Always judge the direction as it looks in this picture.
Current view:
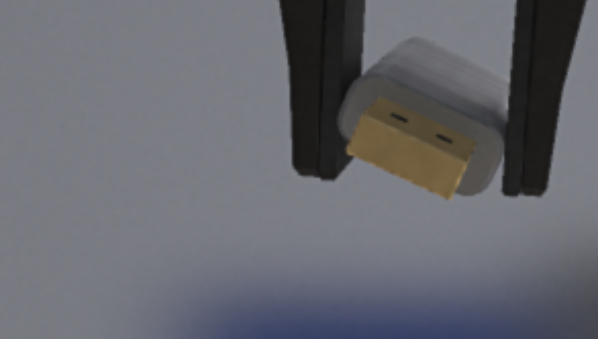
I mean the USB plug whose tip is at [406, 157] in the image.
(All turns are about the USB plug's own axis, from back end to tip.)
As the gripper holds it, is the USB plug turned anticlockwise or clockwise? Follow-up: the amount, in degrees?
20° clockwise
